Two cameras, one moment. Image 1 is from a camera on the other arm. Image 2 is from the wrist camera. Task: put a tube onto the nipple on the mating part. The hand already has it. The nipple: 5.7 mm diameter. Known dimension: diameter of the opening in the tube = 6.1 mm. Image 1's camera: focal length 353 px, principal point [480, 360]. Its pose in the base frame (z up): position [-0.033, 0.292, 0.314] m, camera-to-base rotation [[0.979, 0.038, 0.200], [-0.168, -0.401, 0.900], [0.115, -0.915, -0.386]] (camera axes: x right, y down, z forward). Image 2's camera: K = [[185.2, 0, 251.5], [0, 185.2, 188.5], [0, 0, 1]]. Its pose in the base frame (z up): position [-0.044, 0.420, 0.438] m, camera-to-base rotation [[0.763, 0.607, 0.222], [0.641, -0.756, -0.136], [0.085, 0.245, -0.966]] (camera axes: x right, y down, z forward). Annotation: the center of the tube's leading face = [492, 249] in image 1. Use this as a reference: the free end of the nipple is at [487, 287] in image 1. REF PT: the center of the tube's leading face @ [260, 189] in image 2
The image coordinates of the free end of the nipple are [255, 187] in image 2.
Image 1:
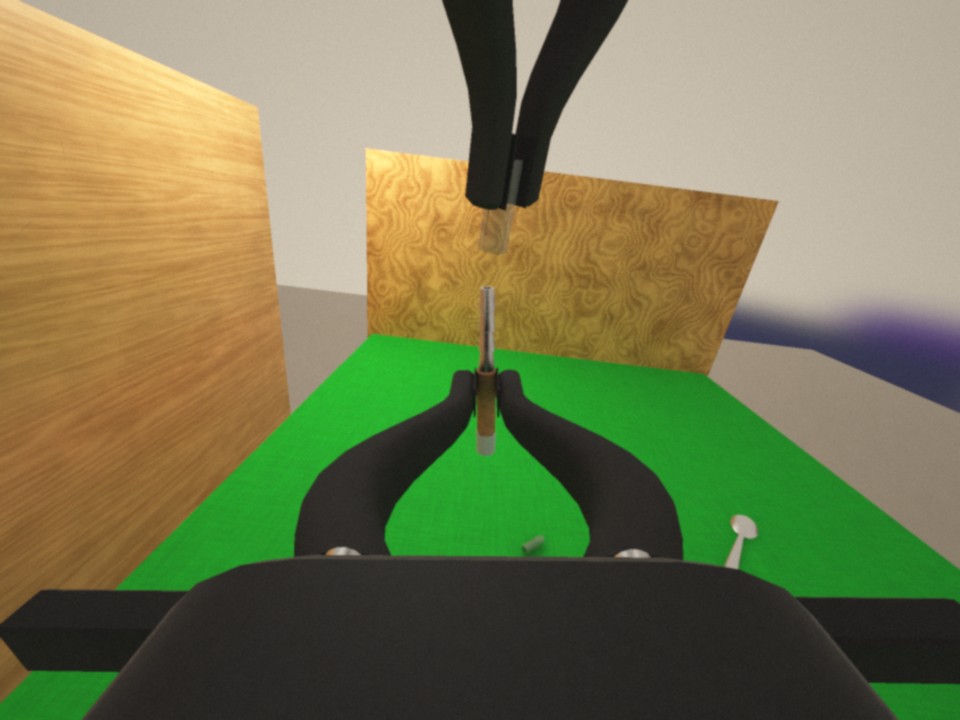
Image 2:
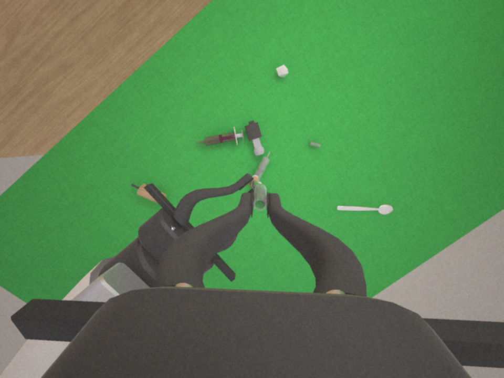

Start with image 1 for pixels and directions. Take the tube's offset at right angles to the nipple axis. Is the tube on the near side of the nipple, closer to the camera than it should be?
No
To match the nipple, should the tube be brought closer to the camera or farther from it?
Closer
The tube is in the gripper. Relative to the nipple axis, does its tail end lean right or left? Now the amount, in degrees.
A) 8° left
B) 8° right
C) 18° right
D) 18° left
B
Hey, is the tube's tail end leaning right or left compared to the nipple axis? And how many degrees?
8° right
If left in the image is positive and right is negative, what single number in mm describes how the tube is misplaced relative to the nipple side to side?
-2 mm
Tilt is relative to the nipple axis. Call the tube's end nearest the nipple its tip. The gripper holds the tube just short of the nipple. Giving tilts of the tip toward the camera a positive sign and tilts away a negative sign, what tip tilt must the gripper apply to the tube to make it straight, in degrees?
+9°
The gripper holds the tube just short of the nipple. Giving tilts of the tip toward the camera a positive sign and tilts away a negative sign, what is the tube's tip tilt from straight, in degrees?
-9°
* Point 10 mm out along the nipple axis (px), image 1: [487, 255]
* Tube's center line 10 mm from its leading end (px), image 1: [497, 216]
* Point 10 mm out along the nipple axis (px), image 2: [255, 190]
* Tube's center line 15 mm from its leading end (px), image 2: [260, 197]
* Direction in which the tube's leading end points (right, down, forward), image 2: [0.05, -0.38, 0.92]
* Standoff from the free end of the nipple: 11 mm
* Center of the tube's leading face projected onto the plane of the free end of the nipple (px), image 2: [259, 186]
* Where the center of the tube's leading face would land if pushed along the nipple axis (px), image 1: [492, 285]
